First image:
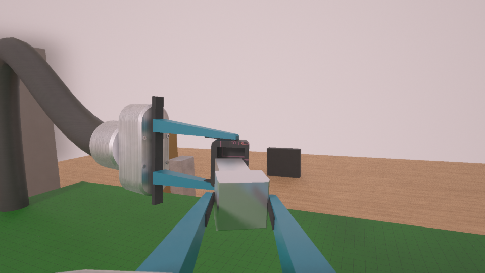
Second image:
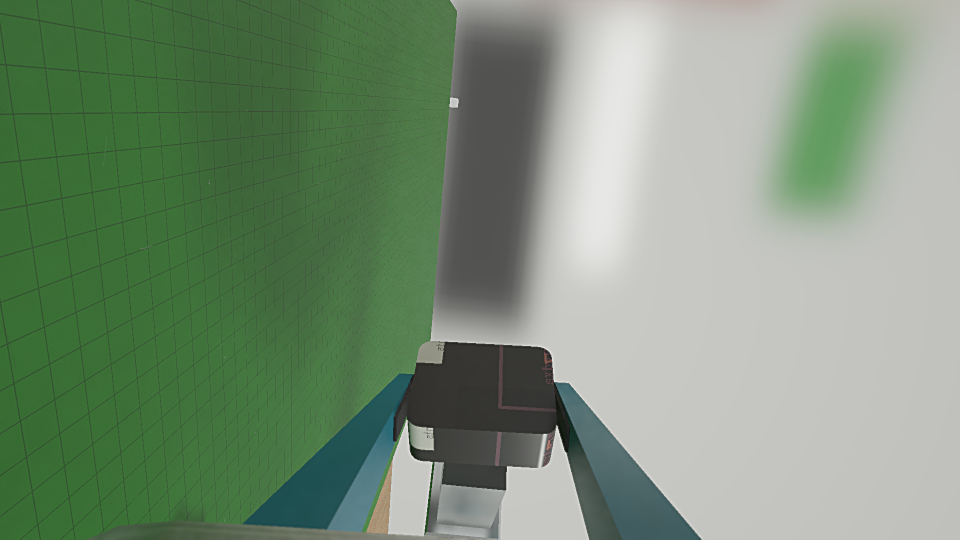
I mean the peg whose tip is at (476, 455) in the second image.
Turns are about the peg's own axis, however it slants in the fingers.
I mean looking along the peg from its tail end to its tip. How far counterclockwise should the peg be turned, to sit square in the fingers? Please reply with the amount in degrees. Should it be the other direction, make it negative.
0.4
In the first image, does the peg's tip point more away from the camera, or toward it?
Away
